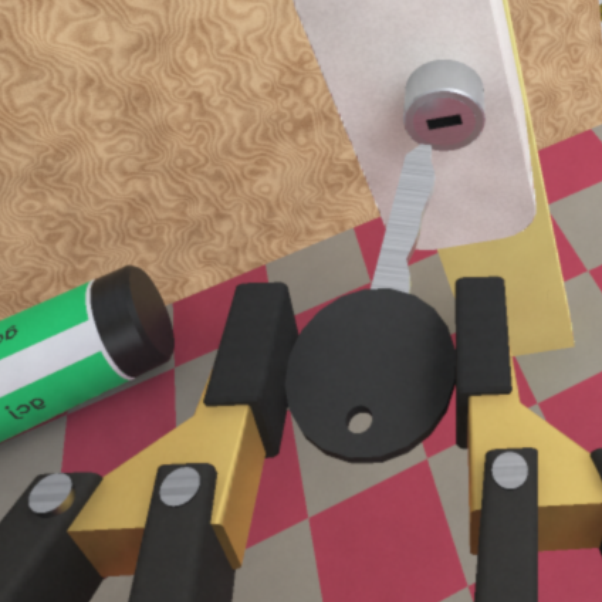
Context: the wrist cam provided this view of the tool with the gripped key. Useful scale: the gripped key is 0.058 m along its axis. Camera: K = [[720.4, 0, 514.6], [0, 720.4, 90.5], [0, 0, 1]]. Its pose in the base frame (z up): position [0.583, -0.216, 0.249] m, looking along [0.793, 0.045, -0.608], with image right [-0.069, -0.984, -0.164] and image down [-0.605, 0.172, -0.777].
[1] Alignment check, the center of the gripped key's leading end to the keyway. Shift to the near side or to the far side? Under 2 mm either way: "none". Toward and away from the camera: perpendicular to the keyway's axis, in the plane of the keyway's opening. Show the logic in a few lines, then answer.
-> Tip at (426, 148), keyway at (444, 121)
Gap along the axis ≈ 7.0 mm
Pushed straight in, it lands at (427, 126)
Its miss has a component of 4.5 px to the far side
Scale that way ≈ 3.66 px/mm
Offset = 4.5 / 3.66 = 1.2 mm
So: none
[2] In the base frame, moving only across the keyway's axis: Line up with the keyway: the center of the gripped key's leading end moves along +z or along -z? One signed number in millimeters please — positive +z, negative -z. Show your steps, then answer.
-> Move right ≈ 3.5 mm, along [0.00, -0.97, -0.25]
Move to the far side ≈ -1.2 mm, along [0.00, 0.25, -0.97]
z: 3.5 × -0.25 + -1.2 × -0.97 = 0.3 mm
So: 0.3
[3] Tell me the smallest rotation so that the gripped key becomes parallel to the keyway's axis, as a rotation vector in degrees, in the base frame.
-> [0, 10, 12]
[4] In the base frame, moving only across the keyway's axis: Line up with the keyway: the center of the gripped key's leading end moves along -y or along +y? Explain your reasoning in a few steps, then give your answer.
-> Move right ≈ 3.5 mm, along [0.00, -0.97, -0.25]
Move to the far side ≈ -1.2 mm, along [0.00, 0.25, -0.97]
y: 3.5 × -0.97 + -1.2 × 0.25 = -3.7 mm
So: -y
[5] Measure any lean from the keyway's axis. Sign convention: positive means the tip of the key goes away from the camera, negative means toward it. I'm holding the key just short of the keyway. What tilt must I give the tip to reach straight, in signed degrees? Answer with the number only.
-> 12
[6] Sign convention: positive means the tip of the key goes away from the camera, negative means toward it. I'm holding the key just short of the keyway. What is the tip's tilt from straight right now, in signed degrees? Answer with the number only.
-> -12
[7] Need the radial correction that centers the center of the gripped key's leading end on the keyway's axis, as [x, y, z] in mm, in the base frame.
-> [0.0, -3.7, 0.3]
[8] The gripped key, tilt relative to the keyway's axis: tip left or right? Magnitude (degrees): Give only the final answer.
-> right, 9°
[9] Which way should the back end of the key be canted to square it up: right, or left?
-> It should be canted right.
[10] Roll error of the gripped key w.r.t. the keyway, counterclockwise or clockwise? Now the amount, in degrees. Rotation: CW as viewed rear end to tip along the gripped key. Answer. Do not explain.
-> clockwise, 12°
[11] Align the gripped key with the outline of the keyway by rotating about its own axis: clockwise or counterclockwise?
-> counterclockwise
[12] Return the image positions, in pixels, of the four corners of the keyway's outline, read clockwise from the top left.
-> (425, 119), (460, 113), (463, 124), (428, 130)
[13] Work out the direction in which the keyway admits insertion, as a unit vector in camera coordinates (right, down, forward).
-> [-0.07, -0.61, 0.79]
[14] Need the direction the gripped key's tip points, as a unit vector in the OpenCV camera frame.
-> [0.11, -0.75, 0.66]
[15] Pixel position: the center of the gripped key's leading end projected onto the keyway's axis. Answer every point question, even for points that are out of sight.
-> (444, 144)
